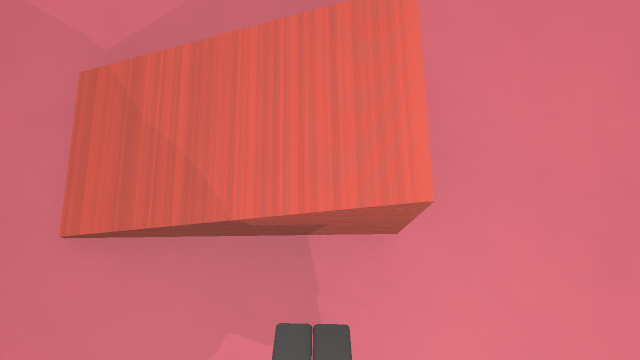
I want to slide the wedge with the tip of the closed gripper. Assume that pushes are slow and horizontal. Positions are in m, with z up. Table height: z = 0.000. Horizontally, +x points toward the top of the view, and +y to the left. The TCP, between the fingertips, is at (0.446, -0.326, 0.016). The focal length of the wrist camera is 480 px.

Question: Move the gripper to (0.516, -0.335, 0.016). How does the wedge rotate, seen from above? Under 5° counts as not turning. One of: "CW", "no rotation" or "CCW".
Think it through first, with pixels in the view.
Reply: The push goes from (312, 354) to (345, 107).
In the view, it goes mostly up.
The center of mass is at (277, 134).
The push's line passes right of the center of mass.
Pushing up, right of the center of mass, turns it counterclockwise.
Answer: CCW
